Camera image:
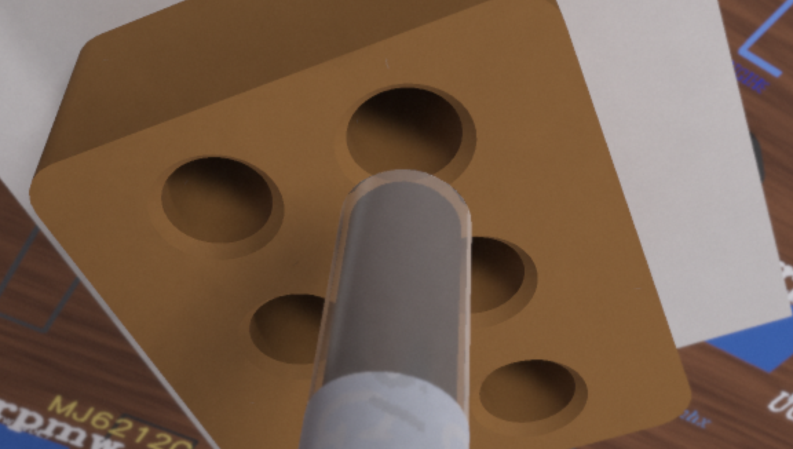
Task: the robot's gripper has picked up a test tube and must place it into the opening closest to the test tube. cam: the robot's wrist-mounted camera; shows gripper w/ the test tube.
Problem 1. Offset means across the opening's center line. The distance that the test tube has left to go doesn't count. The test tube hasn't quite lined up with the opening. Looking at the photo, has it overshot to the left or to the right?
It has overshot to the left.

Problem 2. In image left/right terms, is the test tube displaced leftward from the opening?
Yes

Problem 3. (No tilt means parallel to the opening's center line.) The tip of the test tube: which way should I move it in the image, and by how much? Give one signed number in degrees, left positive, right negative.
8°

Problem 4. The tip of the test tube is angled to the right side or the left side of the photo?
It is angled to the right side.

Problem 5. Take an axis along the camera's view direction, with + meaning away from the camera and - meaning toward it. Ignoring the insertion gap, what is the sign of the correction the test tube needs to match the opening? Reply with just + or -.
+

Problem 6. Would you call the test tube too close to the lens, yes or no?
Yes
